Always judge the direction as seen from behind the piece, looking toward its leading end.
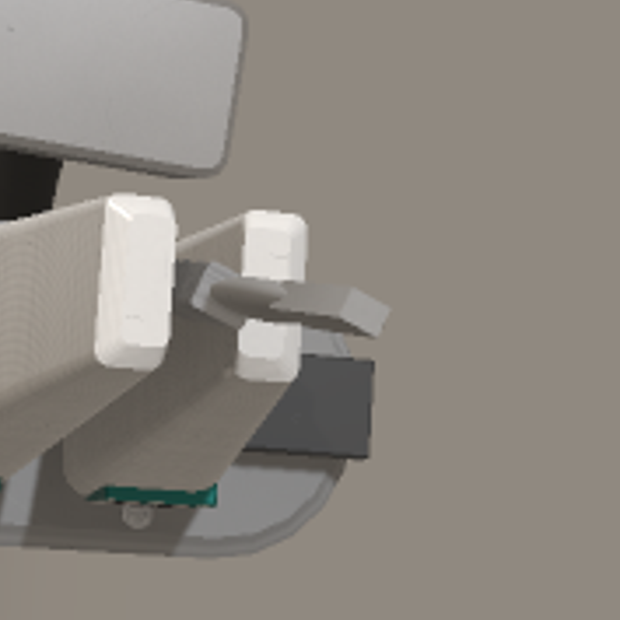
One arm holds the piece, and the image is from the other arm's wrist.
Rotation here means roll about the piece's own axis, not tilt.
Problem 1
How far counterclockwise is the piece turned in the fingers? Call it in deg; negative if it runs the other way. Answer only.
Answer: 21.1
